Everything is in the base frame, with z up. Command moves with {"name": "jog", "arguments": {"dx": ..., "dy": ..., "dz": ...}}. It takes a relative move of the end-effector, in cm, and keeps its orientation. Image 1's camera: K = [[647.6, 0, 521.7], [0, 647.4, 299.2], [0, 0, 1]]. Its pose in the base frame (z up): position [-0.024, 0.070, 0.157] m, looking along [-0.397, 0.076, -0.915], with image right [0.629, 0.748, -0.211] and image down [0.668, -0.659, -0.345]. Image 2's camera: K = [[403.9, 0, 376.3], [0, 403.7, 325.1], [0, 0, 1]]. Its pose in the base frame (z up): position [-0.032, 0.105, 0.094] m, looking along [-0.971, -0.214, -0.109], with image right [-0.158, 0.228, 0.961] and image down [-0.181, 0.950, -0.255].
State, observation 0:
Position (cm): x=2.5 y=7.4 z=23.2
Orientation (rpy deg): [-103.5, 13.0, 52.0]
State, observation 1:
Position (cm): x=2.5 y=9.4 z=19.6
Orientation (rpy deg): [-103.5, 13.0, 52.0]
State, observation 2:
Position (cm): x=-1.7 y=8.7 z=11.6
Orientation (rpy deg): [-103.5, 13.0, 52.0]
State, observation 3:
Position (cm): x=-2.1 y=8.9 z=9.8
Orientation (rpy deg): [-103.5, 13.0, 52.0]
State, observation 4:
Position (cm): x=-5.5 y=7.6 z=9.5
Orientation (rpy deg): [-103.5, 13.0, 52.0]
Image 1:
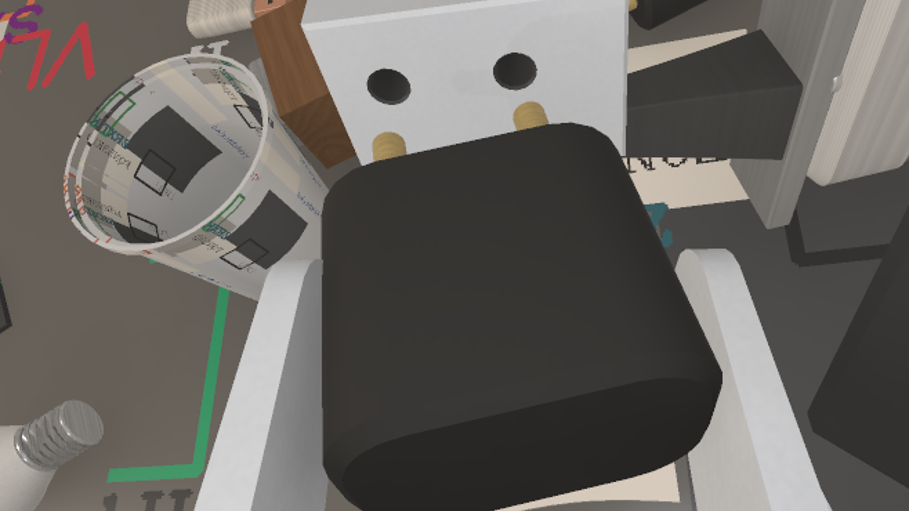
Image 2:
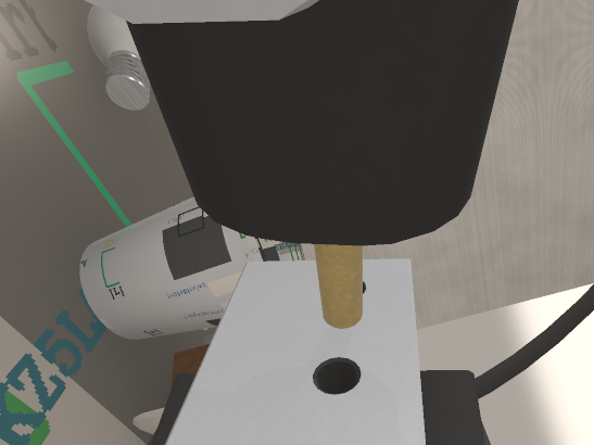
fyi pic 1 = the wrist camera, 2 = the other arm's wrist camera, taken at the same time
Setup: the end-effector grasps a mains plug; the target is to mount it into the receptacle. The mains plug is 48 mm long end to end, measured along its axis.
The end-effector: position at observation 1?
x=2.5 y=9.4 z=19.6
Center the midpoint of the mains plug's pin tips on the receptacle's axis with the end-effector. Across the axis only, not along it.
{"name": "jog", "arguments": {"dx": -0.1, "dy": -0.2, "dz": -0.2}}
